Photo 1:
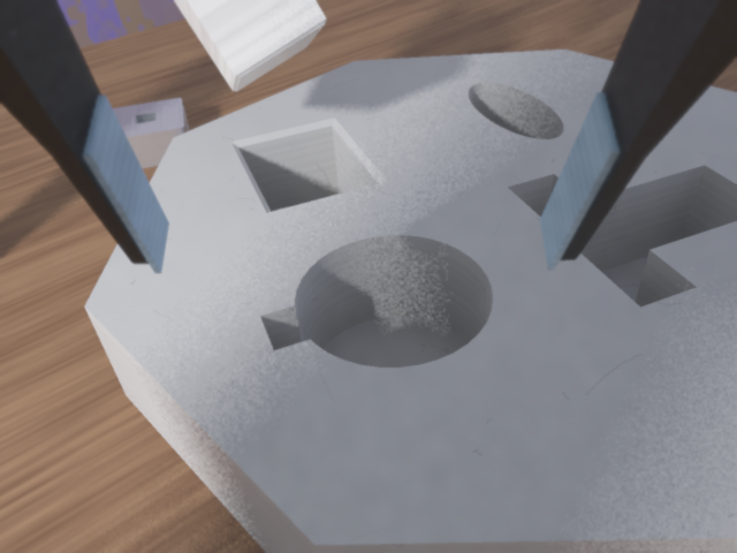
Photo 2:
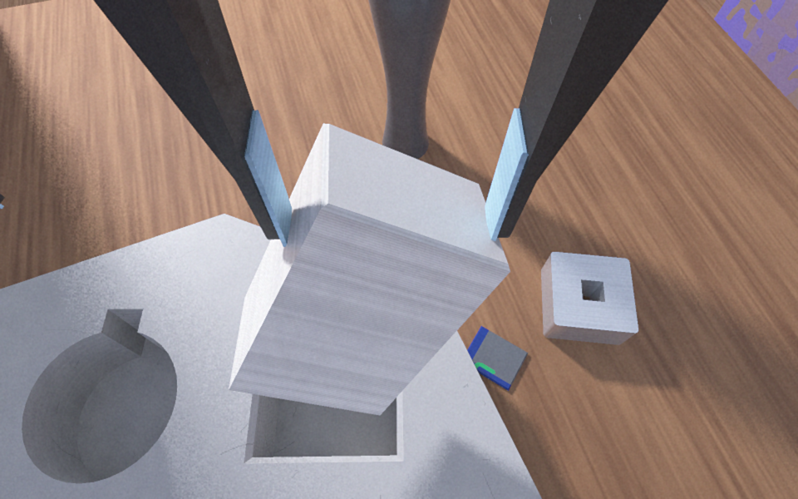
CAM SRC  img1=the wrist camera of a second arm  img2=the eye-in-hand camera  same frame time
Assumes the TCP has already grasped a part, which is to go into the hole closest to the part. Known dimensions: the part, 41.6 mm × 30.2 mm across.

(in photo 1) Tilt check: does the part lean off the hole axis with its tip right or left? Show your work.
Tip at (276, 60)
10 mm back along its center line: (258, 31)
If it were straight, that would be at (271, 28)
The difference has a component of 13.8 px left
At about 3.32 px/mm, that's 13.8 / 3.32 = 4.2 mm
Its upper end leans asin(4.2 / 10) = 25° that way, so its tip points right
Answer: right
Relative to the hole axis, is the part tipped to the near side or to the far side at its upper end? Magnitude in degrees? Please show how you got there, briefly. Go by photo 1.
If it were straight, the part would be seen about 70° from end-on
It's seen about 94° from end-on
Its upper end leans 94 - 70 = 24° to the far side, so its tip points to the near side
Answer: 24 deg to the far side
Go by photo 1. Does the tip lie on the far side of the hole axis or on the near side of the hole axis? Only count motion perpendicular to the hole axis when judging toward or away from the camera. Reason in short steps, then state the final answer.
Photo 1: tip at (276, 60), hole at (304, 160)
Photo 2: tip at (309, 357), hole at (327, 398)
Let g be the gap along the axis, d the offset away from photo 1's camera, and s the offset to the right in photo 1
s ≈ -4.1 mm
In photo 1 it looks 31.1 mm out along the axis: 0.88 g + 0.48 d = 31.1
In photo 2 it looks 12.4 mm out along the axis: 0.23 g - 0.71 d - 0.67 s = 12.4
Solving: g = 36.3 mm, d = -1.8 mm
Answer: near side
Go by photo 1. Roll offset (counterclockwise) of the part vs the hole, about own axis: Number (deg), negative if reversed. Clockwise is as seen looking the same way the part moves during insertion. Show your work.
Across its tip, its midline runs from (238, 85) to (314, 37)
Matched to the hole, that would run from (238, 85) to (314, 37)
So it's rolled about 0°
Answer: 0
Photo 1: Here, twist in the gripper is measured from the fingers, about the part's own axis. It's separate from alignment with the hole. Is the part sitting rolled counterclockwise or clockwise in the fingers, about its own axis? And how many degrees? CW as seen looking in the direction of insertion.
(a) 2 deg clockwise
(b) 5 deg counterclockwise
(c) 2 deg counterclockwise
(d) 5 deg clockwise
b
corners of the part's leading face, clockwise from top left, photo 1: (240, 77), (324, 24), (306, 47), (237, 91)
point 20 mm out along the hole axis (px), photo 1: (296, 106)
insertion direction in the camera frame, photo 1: [0.06, 0.77, 0.64]
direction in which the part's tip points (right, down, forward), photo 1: [0.52, 0.81, 0.27]
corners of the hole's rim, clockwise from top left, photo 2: (263, 347), (396, 345), (397, 454), (250, 456)
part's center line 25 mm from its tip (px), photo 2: (344, 303)
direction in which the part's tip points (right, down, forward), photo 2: [-0.46, 0.68, 0.57]
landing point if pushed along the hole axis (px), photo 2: (325, 385)
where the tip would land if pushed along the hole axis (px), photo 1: (292, 164)
